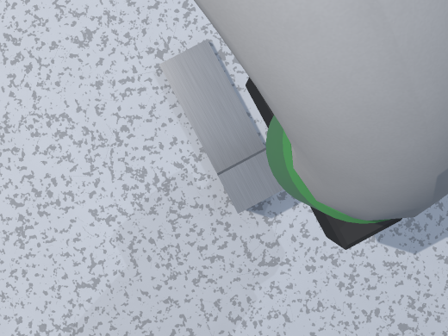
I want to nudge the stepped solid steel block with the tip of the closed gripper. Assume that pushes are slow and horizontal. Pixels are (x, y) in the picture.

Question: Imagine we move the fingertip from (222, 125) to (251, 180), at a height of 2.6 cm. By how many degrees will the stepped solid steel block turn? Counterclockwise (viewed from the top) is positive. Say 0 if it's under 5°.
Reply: 0
